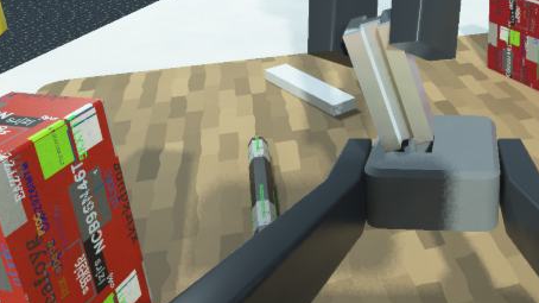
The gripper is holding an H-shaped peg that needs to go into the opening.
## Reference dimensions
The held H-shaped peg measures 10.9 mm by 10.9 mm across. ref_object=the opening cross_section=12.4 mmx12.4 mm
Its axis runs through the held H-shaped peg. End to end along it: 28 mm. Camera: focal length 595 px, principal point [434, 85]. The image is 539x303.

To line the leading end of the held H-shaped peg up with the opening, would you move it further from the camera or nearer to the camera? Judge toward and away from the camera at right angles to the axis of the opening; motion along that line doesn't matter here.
Further

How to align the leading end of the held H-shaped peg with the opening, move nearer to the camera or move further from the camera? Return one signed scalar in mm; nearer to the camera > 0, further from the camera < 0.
-27.5

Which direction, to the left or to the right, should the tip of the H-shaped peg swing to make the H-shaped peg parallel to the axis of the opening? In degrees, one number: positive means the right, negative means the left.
-16

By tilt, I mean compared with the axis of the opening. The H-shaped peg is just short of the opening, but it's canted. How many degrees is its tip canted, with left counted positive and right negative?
-16°

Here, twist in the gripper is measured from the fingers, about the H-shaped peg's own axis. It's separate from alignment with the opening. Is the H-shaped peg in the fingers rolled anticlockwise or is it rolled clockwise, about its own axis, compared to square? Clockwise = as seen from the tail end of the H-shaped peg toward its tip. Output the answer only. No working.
Anticlockwise

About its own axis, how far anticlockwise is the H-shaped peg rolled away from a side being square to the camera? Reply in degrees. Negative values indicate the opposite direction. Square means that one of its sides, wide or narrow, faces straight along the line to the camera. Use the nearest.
-11

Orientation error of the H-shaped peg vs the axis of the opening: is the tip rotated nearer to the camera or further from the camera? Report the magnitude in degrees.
4 degrees further

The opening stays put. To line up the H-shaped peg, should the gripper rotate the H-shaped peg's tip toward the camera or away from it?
Rotate the tip 4° toward the camera.

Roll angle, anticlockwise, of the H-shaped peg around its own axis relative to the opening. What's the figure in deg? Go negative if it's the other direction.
3

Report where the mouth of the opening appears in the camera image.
[410, 142]

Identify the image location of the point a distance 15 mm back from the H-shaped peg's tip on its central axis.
[389, 75]

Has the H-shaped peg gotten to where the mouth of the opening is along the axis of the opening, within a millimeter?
No

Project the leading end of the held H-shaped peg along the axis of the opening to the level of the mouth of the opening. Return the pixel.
[411, 190]

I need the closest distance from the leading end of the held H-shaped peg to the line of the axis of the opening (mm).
27.5
